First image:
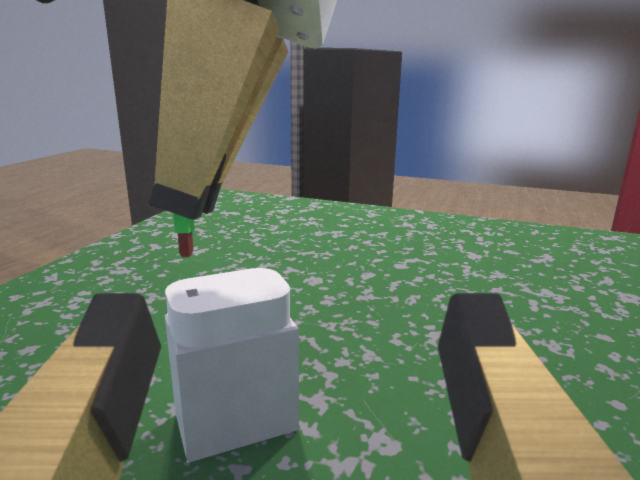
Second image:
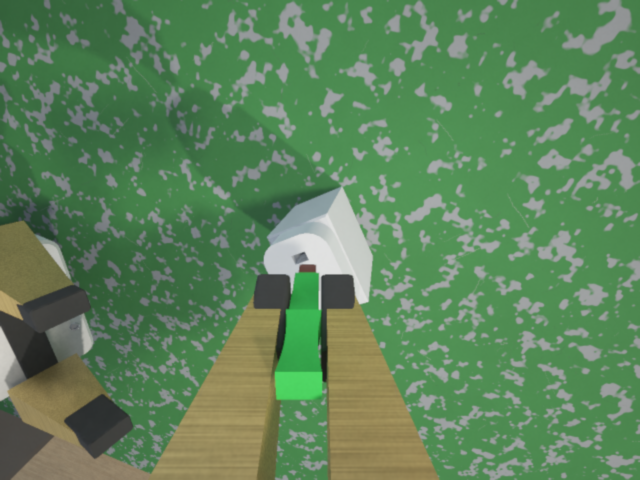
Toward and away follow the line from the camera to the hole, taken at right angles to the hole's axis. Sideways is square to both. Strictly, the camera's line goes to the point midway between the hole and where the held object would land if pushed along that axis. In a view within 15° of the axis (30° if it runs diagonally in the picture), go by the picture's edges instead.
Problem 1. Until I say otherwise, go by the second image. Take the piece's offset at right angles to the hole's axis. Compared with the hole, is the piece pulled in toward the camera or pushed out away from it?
Pulled in
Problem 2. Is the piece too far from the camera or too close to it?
Too close to the camera, by 5.5 mm.
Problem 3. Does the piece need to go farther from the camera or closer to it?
Farther from the camera, by 5.5 mm.
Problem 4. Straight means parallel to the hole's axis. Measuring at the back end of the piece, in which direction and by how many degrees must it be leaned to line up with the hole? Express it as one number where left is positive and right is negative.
+8.9°
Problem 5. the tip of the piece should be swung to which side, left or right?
right
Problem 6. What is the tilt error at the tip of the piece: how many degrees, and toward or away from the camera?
7.2° away from the camera
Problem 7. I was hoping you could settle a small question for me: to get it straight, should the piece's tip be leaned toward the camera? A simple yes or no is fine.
Yes
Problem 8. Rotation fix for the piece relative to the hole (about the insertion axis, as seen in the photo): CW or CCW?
CCW
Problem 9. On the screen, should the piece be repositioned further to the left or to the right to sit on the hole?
It should be repositioned further to the left.
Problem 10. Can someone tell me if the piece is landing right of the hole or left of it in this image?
It's landing right of it.
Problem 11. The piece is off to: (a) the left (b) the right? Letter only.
b
